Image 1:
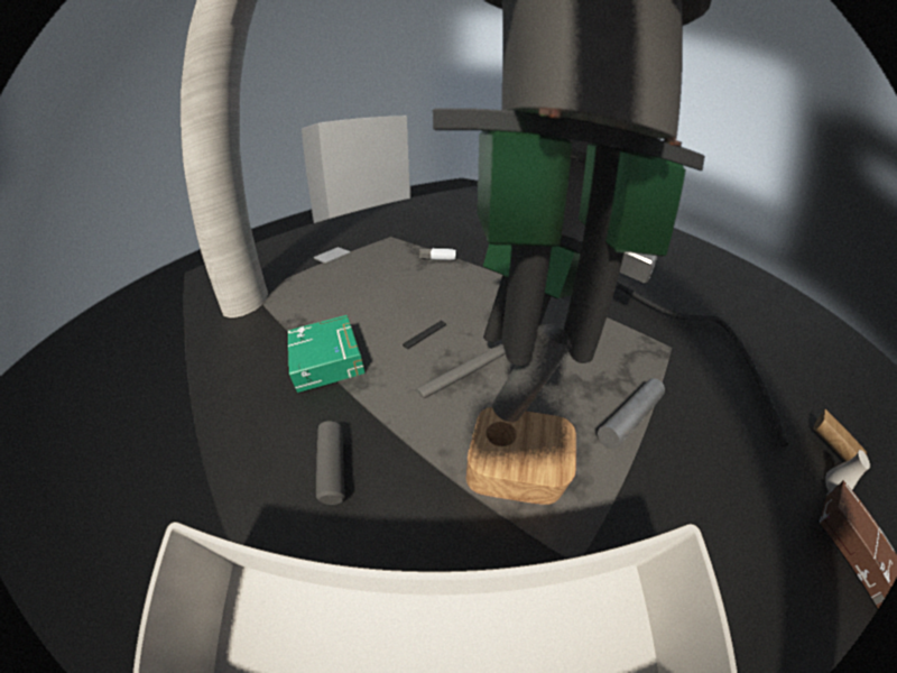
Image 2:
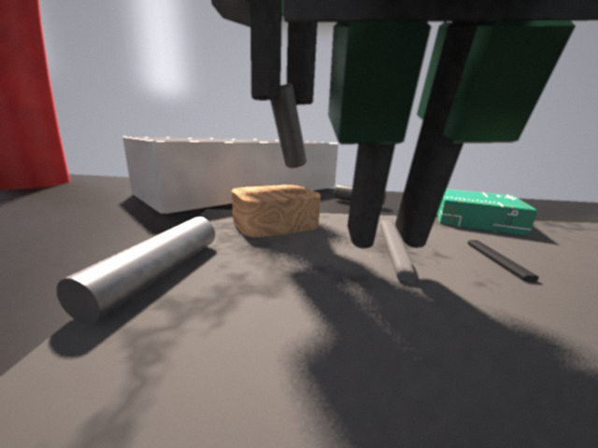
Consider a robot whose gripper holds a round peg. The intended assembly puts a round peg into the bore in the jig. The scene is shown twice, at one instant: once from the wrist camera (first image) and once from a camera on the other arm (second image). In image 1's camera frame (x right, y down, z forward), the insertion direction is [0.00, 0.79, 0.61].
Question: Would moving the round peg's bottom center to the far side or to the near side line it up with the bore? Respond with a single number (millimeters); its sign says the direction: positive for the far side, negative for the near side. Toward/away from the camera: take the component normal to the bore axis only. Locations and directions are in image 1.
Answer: 0
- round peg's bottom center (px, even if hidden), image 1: [505, 411]
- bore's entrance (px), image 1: [501, 433]
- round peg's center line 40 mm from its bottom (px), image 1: [547, 349]
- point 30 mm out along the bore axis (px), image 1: [509, 394]
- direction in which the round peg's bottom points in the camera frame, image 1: [-0.30, 0.75, 0.59]
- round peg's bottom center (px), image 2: [296, 164]
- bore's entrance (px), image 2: [295, 191]
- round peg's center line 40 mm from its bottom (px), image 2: [282, 100]
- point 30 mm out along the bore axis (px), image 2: [296, 146]
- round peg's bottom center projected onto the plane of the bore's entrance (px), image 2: [295, 191]
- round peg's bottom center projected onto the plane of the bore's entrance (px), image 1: [500, 433]
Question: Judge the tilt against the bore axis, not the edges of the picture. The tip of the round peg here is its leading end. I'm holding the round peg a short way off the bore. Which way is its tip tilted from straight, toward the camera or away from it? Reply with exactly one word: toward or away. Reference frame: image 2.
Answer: away
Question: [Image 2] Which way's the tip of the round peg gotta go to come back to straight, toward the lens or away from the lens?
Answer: Toward
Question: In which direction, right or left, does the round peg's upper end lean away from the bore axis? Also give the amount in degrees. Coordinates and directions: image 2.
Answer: left, 14 degrees
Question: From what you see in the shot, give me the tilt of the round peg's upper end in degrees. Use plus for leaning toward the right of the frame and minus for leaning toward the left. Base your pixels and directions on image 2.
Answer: -14°
